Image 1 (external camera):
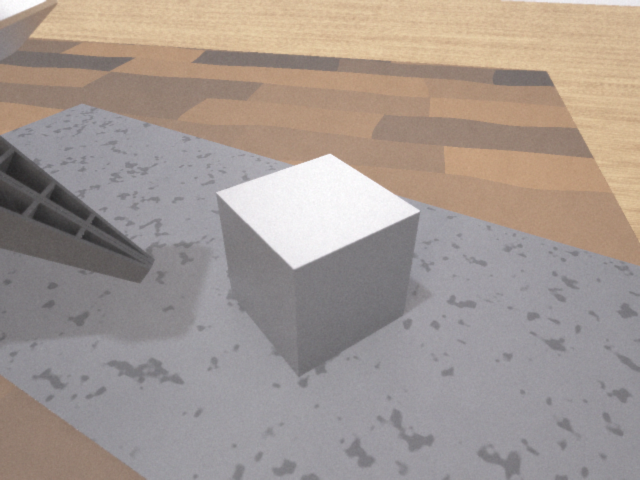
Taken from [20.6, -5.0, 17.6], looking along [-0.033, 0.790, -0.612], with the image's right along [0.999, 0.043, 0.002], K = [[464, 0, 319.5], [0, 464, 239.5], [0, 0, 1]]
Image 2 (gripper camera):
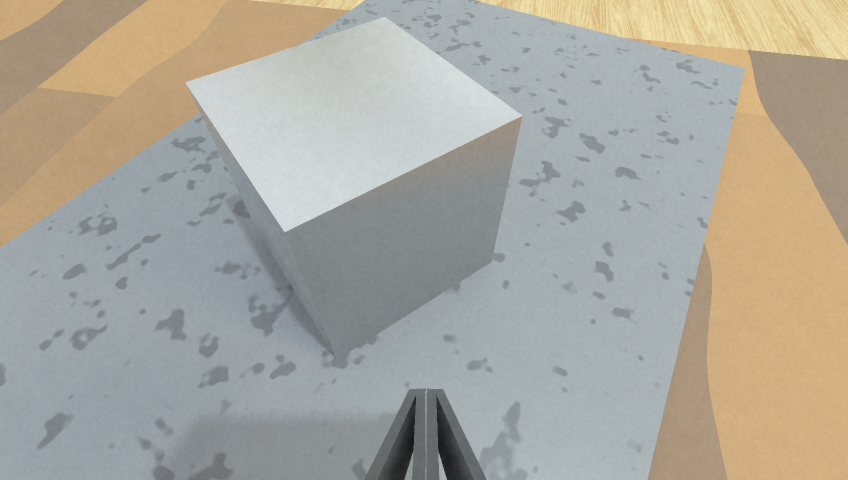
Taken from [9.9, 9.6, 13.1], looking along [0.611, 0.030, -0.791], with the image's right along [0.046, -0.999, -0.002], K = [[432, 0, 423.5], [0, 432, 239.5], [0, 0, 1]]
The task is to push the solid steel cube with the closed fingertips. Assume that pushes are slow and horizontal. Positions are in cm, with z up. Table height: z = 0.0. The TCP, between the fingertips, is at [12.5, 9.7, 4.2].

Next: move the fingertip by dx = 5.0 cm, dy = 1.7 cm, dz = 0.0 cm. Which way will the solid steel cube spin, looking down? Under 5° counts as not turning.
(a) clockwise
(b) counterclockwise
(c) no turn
c
